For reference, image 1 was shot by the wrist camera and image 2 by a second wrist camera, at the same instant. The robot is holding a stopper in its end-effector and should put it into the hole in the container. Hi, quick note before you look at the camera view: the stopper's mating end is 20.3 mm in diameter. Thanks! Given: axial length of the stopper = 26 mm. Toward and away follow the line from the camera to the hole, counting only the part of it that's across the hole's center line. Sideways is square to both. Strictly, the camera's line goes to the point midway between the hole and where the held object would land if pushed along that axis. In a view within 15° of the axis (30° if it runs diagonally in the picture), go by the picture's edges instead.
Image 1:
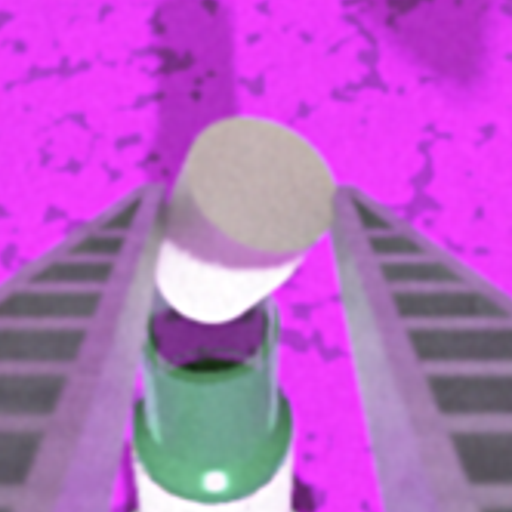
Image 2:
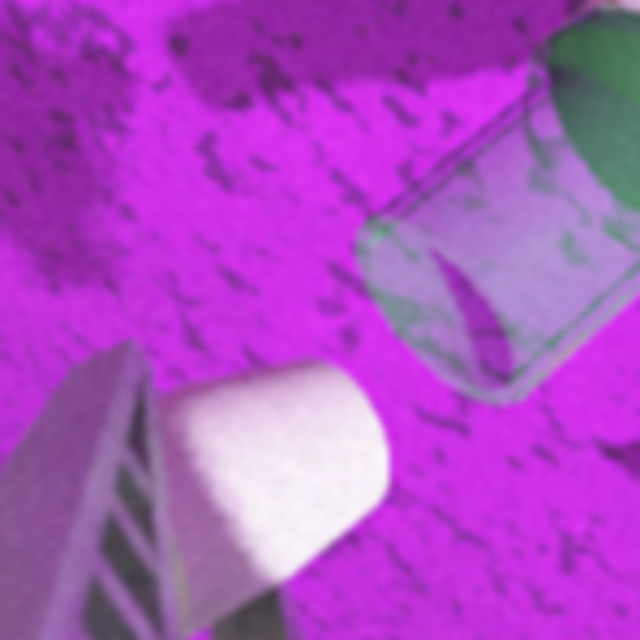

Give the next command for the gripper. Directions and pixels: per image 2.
Tilt the stopper's back end 13 degrees down in the image and 17 degrees away from the camera, pivoting on its leading end. Move the stopper 2.2 mm up in the image and 4.4 mm away from the camera. Then push it straight in.
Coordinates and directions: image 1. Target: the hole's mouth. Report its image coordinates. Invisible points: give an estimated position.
(208, 320)
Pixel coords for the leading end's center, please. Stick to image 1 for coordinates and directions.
(206, 272)
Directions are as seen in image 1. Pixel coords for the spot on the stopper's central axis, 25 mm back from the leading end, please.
(262, 184)
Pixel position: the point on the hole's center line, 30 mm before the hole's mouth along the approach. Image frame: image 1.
(202, 202)
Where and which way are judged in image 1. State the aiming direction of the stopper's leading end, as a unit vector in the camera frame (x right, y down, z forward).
[-0.33, 0.59, 0.73]
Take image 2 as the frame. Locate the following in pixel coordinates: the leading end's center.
(329, 434)
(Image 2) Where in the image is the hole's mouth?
(438, 312)
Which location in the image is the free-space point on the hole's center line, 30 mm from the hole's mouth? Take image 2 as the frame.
(226, 493)
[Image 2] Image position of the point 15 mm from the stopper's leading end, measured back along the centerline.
(208, 492)
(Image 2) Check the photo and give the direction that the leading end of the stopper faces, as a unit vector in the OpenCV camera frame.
[0.80, -0.31, 0.52]
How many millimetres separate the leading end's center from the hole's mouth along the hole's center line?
19.4 mm
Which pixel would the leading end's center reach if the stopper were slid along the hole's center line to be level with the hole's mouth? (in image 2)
(466, 316)
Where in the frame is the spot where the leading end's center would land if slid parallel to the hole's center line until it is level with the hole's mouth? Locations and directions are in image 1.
(209, 345)
